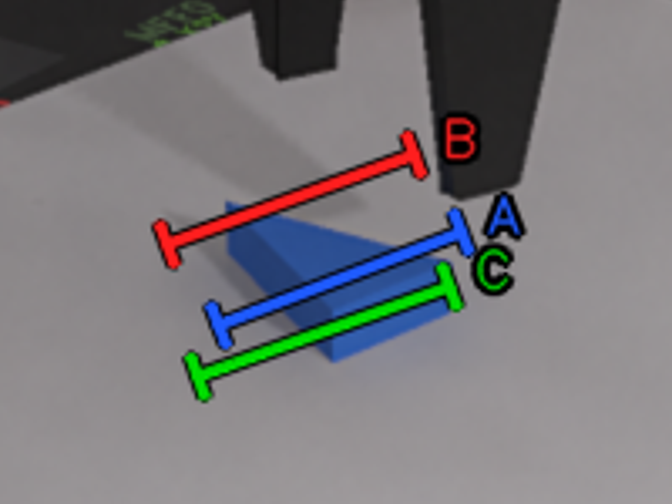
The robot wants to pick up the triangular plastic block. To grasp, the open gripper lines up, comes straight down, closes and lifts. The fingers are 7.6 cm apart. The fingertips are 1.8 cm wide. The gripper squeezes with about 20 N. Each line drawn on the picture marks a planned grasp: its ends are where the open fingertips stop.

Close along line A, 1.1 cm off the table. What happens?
It's held firmly, and lifts cleanly.
